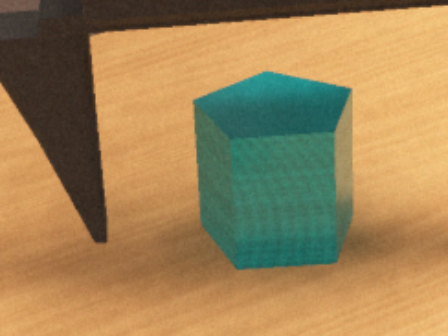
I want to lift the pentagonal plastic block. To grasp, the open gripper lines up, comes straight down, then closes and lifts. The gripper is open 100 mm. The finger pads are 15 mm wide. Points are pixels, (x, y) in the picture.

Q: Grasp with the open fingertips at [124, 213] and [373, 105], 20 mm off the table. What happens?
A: It's held firmly, and lifts cleanly.
